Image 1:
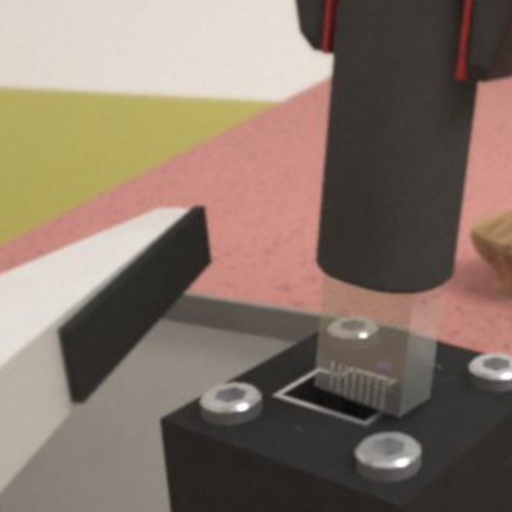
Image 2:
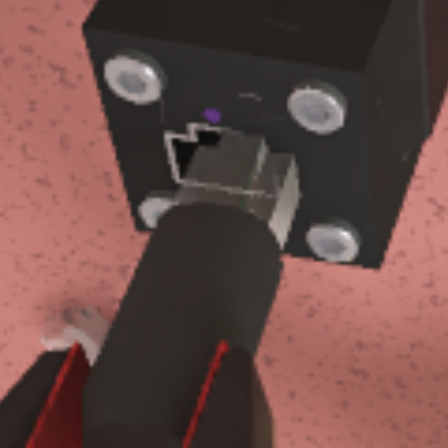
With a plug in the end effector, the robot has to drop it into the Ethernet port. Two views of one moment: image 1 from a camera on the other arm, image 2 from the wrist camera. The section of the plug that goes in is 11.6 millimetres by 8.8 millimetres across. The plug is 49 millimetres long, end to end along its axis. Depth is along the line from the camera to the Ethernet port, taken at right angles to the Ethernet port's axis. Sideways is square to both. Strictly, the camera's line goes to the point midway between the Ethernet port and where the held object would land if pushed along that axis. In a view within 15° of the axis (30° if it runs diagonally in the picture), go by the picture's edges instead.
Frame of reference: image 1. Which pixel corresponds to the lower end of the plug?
[371, 393]
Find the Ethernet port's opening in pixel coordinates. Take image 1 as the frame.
[341, 395]
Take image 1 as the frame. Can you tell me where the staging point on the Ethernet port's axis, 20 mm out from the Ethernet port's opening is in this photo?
[334, 233]
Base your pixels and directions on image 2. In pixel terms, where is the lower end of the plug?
[250, 170]
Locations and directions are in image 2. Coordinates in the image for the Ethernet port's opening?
[223, 166]
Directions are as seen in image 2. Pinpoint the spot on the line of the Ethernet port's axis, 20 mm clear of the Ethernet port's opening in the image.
[169, 280]
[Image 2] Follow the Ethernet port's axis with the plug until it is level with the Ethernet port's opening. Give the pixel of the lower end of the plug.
[252, 165]
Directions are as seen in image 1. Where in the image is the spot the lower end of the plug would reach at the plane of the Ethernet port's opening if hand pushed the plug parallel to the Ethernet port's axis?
[372, 400]
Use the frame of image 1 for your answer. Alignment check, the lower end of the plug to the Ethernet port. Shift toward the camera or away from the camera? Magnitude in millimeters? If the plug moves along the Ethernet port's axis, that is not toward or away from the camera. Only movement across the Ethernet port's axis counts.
1.6 mm away
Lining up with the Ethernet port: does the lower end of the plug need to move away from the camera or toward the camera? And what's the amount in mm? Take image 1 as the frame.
1.6 mm away
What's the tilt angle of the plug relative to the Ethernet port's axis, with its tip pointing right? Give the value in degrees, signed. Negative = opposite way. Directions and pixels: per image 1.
-7
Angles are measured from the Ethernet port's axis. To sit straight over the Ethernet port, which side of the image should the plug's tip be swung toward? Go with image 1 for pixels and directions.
Right
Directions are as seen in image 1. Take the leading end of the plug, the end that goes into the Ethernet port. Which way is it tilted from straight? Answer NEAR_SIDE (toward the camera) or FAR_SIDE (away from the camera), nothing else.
NEAR_SIDE
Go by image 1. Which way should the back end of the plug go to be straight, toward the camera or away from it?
Toward the camera, by 2°.
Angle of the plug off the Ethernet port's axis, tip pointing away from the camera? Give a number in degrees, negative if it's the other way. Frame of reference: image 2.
+7
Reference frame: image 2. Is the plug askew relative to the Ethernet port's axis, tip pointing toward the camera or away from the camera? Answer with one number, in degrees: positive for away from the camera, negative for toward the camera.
+7
